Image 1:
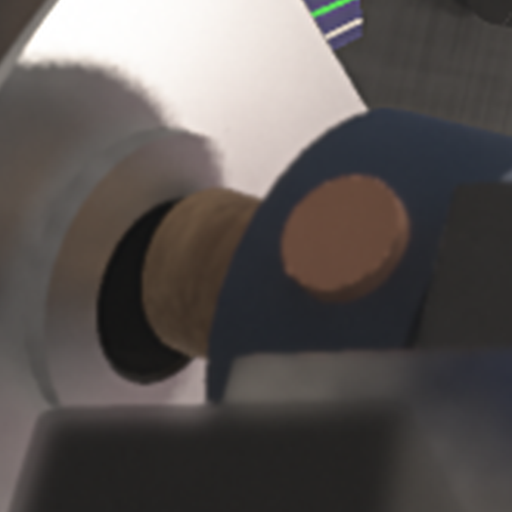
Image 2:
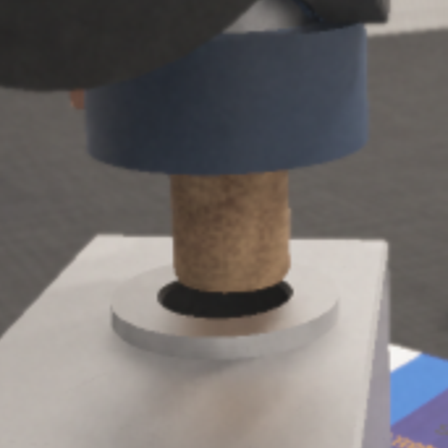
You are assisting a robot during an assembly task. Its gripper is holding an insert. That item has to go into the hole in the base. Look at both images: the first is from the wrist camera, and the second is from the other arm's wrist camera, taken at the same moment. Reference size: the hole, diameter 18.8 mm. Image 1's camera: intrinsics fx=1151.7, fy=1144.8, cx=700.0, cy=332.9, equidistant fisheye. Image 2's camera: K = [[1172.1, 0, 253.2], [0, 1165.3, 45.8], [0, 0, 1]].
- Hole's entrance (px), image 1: (166, 292)
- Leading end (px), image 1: (199, 267)
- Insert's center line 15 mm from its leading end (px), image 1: (306, 305)
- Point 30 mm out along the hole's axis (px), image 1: (394, 379)
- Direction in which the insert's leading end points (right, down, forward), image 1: [-0.92, -0.28, 0.27]
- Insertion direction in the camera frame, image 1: [-0.92, -0.28, 0.27]
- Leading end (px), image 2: (232, 273)
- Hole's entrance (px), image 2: (225, 293)
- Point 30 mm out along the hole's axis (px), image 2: (217, 96)
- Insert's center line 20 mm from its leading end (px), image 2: (227, 145)
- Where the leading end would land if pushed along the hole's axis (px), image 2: (232, 284)
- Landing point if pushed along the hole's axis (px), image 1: (187, 262)

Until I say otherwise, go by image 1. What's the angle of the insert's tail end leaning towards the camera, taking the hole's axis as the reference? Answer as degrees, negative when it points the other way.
0

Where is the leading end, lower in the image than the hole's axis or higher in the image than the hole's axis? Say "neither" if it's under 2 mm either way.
Higher

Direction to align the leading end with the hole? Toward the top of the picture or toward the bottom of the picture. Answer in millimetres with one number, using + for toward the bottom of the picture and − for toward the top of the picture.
3.7

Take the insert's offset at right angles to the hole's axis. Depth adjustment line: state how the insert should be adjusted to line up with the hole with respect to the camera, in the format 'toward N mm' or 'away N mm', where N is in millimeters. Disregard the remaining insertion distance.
toward 1.6 mm

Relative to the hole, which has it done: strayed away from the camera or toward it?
away

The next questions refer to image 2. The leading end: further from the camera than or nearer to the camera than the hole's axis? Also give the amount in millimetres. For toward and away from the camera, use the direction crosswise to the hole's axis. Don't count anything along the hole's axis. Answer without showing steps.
3.8 mm further

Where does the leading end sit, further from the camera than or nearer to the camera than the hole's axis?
Further
